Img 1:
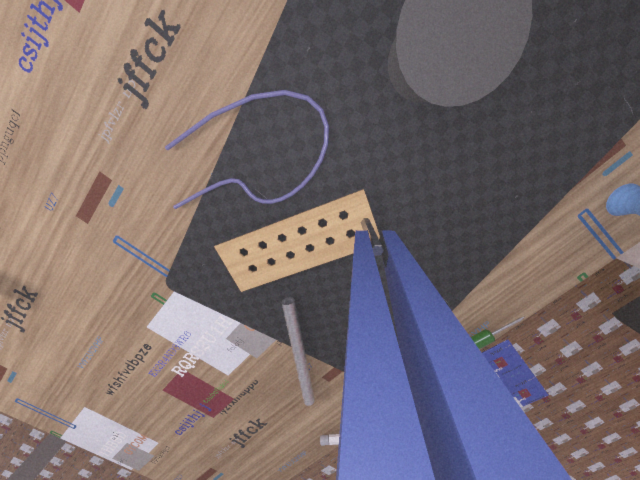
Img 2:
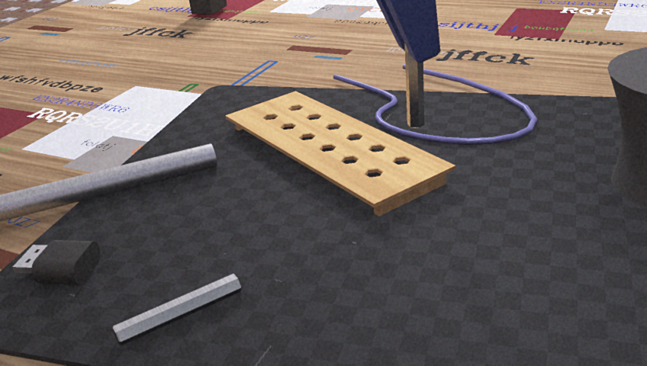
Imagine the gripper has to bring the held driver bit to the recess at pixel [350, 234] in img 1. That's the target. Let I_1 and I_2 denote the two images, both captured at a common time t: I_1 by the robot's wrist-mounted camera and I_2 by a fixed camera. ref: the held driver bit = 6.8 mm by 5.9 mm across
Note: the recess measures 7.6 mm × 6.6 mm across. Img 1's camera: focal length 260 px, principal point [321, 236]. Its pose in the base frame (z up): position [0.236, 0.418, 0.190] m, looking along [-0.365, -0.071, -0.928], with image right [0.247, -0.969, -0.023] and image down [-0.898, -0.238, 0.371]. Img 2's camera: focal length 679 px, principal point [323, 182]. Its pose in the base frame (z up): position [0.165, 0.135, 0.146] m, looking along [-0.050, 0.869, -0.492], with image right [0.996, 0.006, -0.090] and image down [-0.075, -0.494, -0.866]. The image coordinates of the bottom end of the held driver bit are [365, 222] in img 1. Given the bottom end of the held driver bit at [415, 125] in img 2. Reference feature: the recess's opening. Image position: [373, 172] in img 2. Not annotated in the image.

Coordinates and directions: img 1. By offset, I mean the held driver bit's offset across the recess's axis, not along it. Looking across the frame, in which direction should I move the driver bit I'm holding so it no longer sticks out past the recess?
To the left.
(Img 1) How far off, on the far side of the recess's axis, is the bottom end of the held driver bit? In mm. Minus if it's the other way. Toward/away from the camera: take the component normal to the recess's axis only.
-13.3
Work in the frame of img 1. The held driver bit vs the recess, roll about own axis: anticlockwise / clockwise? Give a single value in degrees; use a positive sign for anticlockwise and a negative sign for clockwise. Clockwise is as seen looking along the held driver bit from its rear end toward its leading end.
-22.1
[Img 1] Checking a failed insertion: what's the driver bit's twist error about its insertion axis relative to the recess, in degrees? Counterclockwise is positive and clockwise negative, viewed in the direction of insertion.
-22.1°
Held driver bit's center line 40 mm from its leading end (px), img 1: [376, 248]
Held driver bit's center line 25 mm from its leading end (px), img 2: [414, 65]
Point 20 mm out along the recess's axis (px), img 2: [371, 129]
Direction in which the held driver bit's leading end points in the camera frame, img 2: [0.09, 0.87, 0.49]
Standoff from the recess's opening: 21.6 mm
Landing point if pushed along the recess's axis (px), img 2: [417, 172]
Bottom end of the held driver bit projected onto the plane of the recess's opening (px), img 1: [361, 212]
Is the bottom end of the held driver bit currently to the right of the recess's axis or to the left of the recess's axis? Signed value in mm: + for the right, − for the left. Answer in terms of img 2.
17.9
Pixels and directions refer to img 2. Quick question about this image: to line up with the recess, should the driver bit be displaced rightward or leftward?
It should be displaced leftward.
